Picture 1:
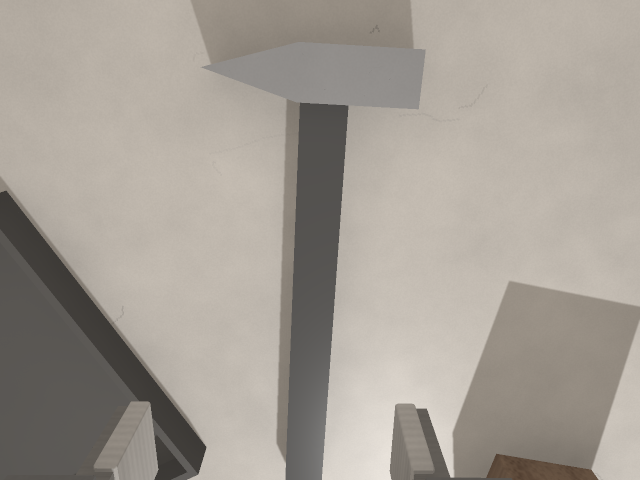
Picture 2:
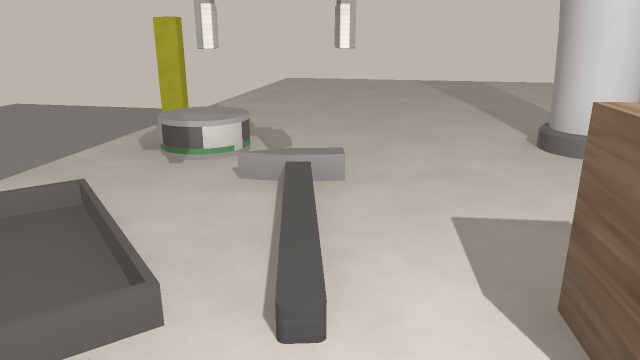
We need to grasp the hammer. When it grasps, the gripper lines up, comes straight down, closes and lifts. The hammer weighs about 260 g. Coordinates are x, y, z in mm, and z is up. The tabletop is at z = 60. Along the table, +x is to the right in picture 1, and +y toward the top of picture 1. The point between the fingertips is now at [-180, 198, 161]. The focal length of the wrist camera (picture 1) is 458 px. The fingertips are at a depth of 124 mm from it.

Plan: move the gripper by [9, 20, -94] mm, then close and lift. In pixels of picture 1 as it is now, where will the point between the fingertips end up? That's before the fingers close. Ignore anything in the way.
[310, 249]

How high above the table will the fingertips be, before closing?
8 mm

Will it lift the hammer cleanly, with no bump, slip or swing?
Yes

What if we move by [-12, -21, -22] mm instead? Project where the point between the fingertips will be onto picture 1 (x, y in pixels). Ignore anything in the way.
[243, 439]

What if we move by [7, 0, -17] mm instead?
[301, 396]

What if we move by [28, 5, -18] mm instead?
[370, 380]

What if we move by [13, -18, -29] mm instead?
[320, 417]

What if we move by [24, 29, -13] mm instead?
[363, 319]

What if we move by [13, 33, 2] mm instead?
[323, 335]
